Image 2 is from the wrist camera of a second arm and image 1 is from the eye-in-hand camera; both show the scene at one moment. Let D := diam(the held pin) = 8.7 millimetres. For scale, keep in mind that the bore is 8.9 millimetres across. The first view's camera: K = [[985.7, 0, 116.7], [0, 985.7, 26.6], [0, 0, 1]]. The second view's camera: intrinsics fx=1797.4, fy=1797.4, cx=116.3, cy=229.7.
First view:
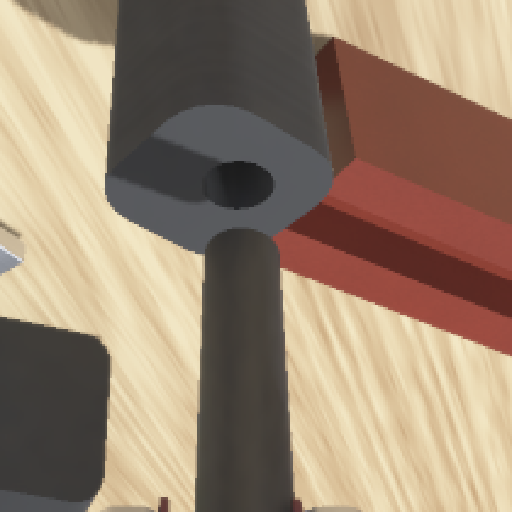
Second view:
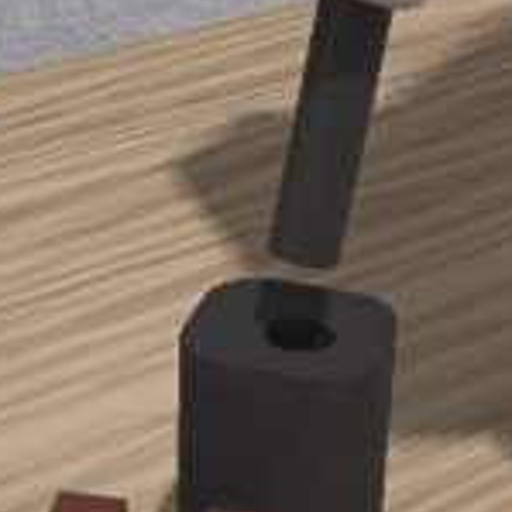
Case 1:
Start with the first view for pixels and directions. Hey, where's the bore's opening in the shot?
(237, 185)
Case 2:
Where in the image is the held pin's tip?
(241, 257)
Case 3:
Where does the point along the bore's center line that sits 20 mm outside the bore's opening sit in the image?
(246, 327)
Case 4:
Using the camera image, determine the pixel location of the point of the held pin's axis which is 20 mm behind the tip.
(243, 398)
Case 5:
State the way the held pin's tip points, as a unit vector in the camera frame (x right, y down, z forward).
[0.10, -0.49, 0.87]
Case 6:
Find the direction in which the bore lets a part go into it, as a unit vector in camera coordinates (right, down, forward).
[0.05, -0.64, 0.77]
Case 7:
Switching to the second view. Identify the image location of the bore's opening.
(298, 334)
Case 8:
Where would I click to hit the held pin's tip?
(302, 255)
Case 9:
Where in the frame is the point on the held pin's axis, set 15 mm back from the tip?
(328, 135)
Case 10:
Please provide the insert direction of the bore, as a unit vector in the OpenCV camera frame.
[0.00, 0.91, 0.42]
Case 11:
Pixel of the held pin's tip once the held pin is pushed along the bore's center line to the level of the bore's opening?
(298, 334)
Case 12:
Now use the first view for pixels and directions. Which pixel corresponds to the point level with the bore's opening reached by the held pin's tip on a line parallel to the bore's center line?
(237, 185)
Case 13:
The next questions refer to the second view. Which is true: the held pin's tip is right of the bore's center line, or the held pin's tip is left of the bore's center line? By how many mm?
0.0 mm
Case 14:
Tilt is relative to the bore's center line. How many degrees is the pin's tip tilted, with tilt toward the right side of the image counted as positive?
-9°
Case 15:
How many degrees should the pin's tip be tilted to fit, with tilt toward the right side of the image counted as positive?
9°
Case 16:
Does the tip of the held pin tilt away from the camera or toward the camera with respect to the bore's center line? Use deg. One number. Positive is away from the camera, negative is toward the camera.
-7
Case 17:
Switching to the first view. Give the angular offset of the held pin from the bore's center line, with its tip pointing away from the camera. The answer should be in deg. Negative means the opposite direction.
11
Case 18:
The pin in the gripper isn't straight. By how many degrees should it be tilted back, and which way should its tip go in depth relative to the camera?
11°, tip toward the camera
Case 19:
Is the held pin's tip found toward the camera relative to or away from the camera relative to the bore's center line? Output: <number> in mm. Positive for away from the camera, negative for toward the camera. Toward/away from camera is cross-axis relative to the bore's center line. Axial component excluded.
0.0
